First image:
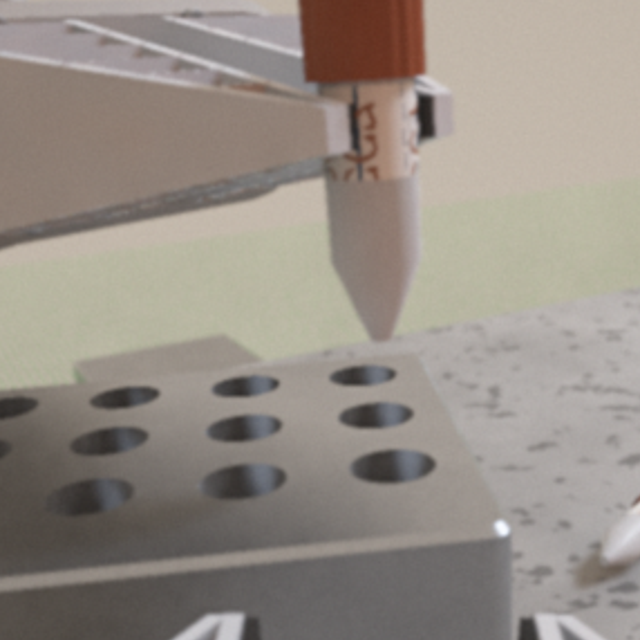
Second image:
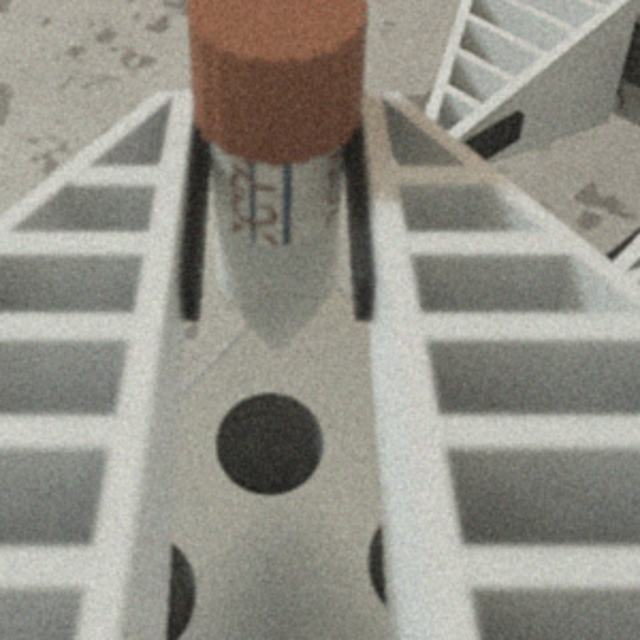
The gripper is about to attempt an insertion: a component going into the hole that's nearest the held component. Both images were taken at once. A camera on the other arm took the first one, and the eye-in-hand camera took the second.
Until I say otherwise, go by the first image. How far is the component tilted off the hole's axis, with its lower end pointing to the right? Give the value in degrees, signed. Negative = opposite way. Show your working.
Lower end at (381, 338)
30 mm back along its center line: (366, 89)
If it were straight, that would be at (366, 89)
The difference has a component of 0.0 px to the right
At about 8.55 px/mm, that's 0.0 / 8.55 = 0.0 mm
Its tail end leans asin(0.0 / 30) = 0° that way
Answer: 0

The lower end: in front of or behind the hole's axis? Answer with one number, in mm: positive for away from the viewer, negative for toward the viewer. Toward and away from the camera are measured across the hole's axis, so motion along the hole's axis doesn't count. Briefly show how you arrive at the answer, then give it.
The first image: lower end at (381, 338), hole at (392, 465)
The second image: lower end at (277, 337), hole at (269, 442)
Let g be the gap along the axis, d the offset away from the first image's camera, and s the offset to the right in the first image
s ≈ -0.5 mm
In the first image it looks 16.4 mm out along the axis: 0.92 g + 0.39 d = 16.4
In the second image it looks 9.4 mm out along the axis: 0.52 g - 0.59 d + 0.62 s = 9.4
Solving: g = 18.1 mm, d = -0.5 mm
Answer: -0.5
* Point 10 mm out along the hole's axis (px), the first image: (388, 396)
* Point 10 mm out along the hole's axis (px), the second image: (269, 387)
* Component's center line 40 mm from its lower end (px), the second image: (277, 22)
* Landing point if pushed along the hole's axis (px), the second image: (277, 441)
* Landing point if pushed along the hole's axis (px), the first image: (388, 467)
